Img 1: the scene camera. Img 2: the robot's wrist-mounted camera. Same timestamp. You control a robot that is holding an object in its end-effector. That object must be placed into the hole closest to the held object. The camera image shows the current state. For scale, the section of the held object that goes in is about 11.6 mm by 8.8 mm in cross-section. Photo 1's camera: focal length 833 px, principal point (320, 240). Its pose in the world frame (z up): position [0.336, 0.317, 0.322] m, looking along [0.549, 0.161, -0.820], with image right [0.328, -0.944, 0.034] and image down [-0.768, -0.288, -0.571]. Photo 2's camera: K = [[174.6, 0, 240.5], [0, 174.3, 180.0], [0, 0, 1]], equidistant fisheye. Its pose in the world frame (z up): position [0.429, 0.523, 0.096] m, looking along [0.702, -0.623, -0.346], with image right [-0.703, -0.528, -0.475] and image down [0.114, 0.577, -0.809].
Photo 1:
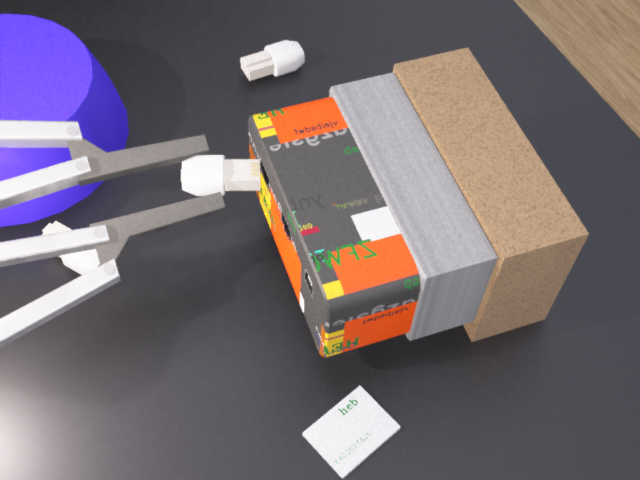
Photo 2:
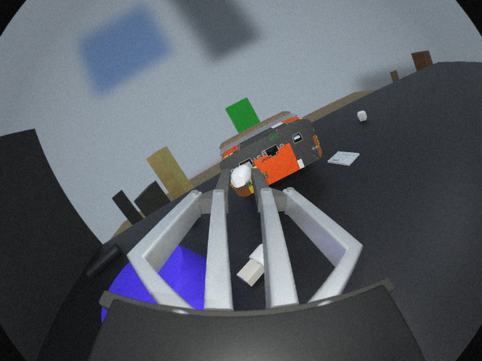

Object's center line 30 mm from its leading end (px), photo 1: (188, 175)
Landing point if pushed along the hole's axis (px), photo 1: (264, 173)
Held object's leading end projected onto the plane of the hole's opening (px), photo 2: (245, 165)
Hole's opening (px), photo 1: (264, 173)
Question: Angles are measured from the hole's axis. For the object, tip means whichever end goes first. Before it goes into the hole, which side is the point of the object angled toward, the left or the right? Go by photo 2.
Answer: It's angled toward the right.
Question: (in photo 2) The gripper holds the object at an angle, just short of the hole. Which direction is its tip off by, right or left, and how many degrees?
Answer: Right, 15 degrees
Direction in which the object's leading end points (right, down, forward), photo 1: [1.00, -0.02, 0.09]
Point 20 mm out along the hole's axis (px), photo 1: (219, 184)
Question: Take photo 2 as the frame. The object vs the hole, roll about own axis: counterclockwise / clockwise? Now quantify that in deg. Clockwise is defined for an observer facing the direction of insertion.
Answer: 0°
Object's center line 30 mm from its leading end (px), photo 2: (238, 180)
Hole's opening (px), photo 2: (246, 163)
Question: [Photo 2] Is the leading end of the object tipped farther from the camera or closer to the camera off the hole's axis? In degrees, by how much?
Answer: Closer, 3°
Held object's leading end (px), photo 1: (260, 174)
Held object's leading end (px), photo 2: (245, 166)
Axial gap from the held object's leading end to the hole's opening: 1.7 mm
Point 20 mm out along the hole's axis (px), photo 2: (247, 170)
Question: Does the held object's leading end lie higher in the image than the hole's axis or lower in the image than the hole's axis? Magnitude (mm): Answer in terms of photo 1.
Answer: Lower, 0.2 mm
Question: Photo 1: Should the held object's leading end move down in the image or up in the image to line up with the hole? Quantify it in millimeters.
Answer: Up, 0.2 mm
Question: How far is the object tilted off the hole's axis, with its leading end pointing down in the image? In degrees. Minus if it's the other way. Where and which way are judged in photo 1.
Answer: 13
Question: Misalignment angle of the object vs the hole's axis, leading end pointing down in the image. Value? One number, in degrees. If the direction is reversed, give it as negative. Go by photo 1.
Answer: 13
